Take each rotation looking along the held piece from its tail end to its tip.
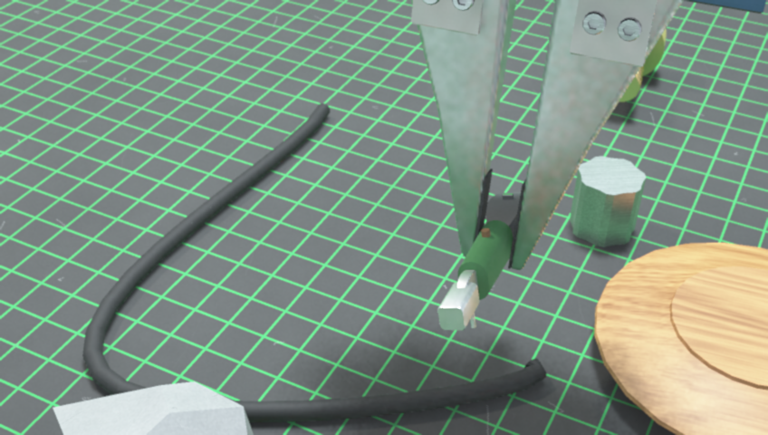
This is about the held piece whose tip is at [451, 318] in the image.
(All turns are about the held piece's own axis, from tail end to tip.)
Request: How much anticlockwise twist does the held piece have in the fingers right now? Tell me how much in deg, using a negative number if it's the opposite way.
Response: -15
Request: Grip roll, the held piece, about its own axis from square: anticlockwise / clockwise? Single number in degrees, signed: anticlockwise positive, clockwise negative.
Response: -15
